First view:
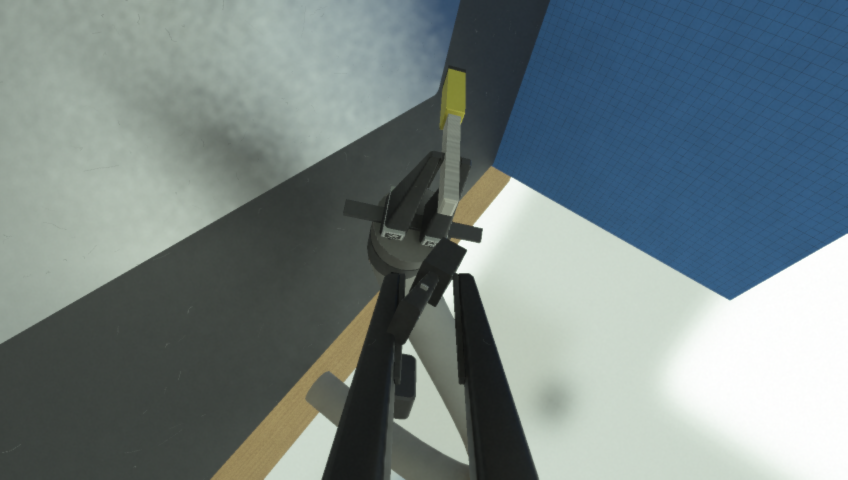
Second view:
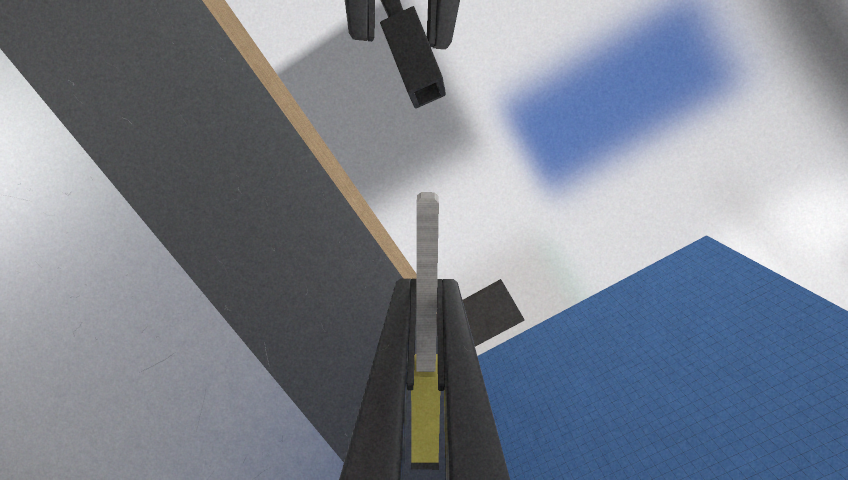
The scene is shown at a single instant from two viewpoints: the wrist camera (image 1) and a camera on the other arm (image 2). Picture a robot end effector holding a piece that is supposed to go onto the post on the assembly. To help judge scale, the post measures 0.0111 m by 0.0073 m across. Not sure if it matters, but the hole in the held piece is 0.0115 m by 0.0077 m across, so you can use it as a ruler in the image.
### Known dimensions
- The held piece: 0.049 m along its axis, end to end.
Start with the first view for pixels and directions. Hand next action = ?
Tilt the piece's tail end 15° to the right and 28° away from the viewer, pivoting on its leading end. Turn it 3° anticlockwise, as seen from its tail end. Shift the piece 1 mm to the left and 5 mm away from the viewer. Then slide it straight on.
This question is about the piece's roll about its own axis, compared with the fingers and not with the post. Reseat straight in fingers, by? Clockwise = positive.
-23°
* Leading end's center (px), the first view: (448,257)
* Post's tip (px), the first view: (447,209)
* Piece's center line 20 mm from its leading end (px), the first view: (432,279)
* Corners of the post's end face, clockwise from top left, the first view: (445,202), (454,204), (449,215), (440,213)
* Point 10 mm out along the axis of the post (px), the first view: (447,225)
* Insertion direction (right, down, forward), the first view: [0.07, -0.78, 0.62]
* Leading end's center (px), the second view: (428,94)
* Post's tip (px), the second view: (427,195)
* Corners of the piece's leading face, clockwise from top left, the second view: (407,92), (442,76), (446,95), (415,109)
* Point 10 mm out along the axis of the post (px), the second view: (427,165)
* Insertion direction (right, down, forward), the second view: [-0.01, 0.94, 0.35]
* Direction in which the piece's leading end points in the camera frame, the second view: [0.36, 0.93, -0.06]
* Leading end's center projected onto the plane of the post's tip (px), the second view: (427,191)
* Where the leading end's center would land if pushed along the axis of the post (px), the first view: (450,201)
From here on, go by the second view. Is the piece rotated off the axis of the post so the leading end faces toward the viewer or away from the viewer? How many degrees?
Toward, 24°
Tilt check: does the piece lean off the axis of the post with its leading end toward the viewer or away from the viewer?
Toward
